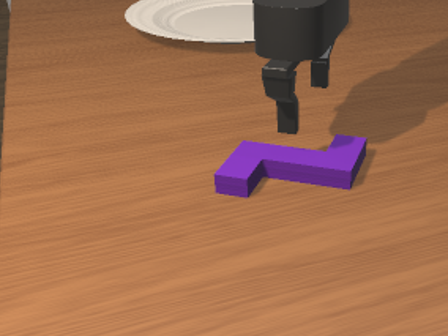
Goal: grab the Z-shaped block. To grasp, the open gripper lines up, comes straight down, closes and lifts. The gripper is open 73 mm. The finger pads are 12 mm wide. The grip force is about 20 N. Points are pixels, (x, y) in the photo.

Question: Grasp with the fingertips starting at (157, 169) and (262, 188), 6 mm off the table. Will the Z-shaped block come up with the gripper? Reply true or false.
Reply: true
